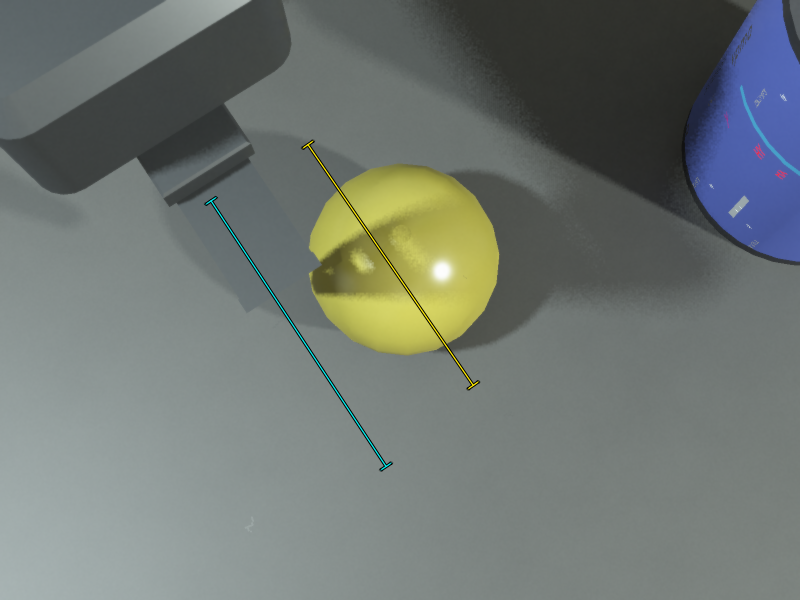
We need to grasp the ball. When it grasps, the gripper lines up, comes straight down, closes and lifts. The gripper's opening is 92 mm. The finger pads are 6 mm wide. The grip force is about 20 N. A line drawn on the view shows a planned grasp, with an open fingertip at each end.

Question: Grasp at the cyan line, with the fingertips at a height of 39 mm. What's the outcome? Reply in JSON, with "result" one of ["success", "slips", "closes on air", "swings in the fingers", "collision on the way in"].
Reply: {"result": "closes on air"}
